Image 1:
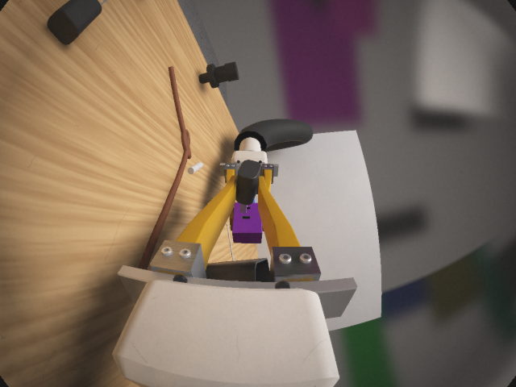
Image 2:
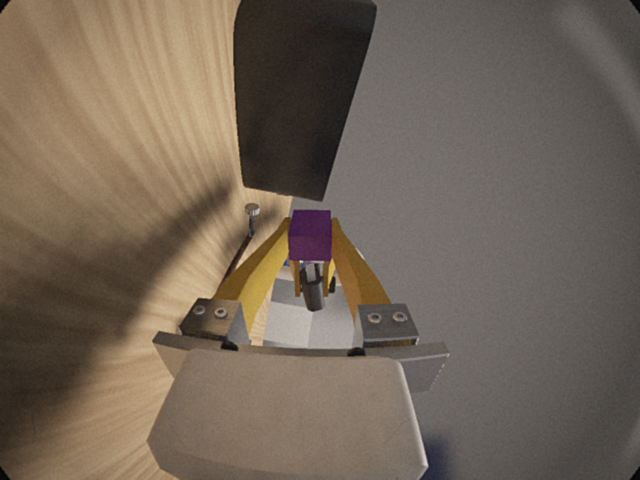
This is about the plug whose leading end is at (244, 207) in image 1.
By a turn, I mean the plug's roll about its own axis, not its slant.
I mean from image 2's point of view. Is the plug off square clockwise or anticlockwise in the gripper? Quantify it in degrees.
Anticlockwise, 14 degrees
